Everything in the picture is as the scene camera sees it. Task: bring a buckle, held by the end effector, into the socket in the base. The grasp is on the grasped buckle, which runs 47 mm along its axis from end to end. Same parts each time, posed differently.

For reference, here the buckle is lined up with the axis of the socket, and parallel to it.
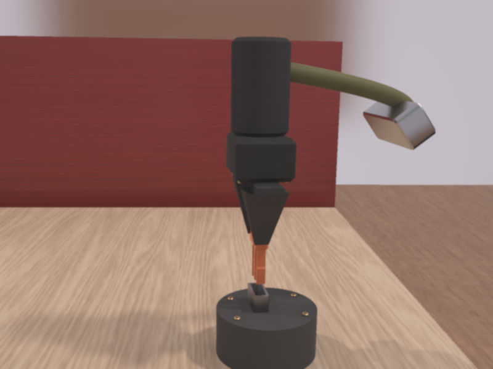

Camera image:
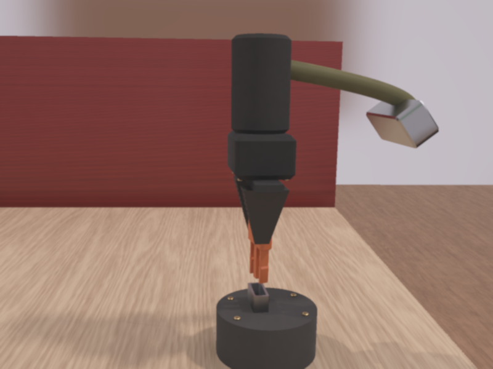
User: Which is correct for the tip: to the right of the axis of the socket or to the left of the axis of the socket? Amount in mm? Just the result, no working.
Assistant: 0.1 mm right
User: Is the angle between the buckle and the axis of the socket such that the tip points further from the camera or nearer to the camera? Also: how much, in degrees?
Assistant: 5.5° further
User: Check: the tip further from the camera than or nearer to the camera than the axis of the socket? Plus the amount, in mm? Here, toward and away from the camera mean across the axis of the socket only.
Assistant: 0.6 mm nearer
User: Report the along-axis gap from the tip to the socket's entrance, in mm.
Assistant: 10.1

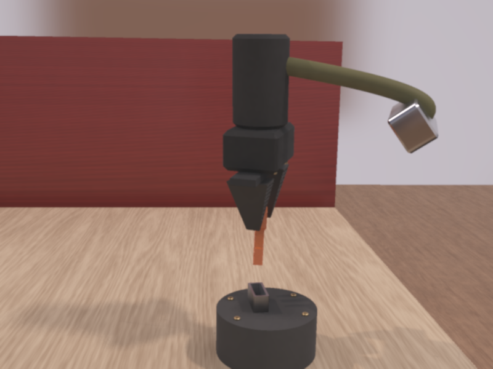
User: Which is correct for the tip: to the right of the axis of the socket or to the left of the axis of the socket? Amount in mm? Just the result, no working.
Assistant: 0.9 mm left
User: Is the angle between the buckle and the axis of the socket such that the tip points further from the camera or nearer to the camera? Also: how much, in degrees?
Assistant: 20.1° nearer
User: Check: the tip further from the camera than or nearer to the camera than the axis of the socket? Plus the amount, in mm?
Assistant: 14.1 mm further
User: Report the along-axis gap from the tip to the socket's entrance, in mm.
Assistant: 14.6

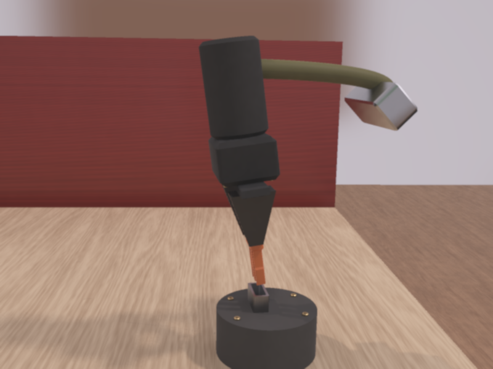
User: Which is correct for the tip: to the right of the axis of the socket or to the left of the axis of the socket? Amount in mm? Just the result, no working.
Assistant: 0.5 mm right
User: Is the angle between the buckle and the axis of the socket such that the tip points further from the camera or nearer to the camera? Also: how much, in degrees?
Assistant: 1.1° further
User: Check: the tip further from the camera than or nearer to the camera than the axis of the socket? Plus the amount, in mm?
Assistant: 2.3 mm nearer
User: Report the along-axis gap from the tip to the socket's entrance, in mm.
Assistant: 8.8

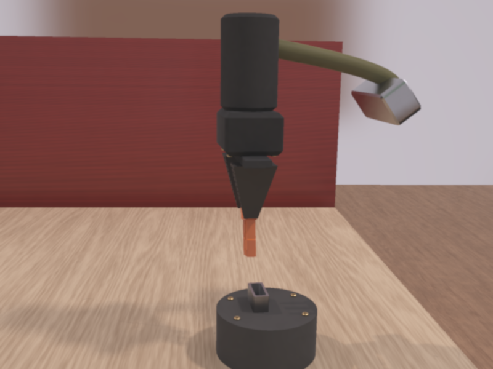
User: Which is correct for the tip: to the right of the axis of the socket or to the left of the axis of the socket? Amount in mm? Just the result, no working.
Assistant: 7.0 mm left
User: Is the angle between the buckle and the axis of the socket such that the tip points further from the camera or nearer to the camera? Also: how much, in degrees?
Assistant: 13.8° nearer
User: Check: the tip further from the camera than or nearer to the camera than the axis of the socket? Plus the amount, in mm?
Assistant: 3.6 mm further
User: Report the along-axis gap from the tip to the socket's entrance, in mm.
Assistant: 26.1

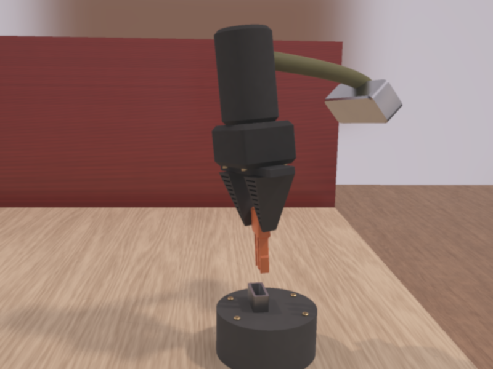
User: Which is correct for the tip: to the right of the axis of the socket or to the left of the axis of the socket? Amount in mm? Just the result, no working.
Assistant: 2.9 mm right
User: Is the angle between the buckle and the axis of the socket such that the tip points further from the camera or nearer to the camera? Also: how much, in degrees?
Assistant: 0.8° nearer
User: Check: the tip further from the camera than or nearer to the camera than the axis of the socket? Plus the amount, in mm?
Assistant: 1.1 mm further
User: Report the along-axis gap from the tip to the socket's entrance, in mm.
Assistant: 16.5

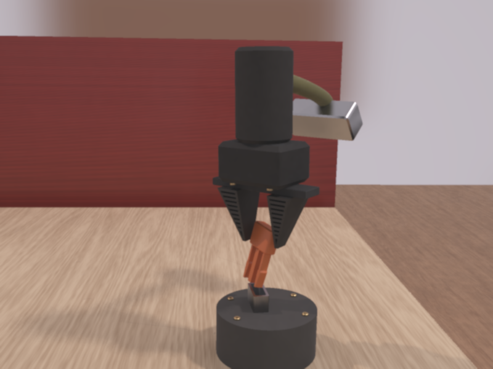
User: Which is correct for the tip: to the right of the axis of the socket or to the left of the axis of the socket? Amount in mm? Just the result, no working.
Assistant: 4.5 mm left
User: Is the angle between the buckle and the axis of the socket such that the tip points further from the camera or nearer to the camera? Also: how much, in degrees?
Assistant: 2.7° nearer
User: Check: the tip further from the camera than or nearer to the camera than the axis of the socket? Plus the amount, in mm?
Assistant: 6.7 mm further
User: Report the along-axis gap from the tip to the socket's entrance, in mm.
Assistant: 3.2

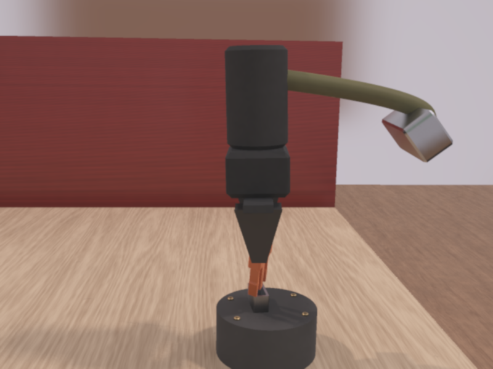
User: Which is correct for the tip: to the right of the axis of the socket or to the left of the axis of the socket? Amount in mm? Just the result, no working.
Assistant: 0.9 mm left
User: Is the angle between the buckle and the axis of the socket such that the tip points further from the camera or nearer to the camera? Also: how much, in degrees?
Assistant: 21.2° further
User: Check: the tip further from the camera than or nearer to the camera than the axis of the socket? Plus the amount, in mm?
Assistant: 6.3 mm nearer
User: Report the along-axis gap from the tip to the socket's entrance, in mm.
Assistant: 4.2
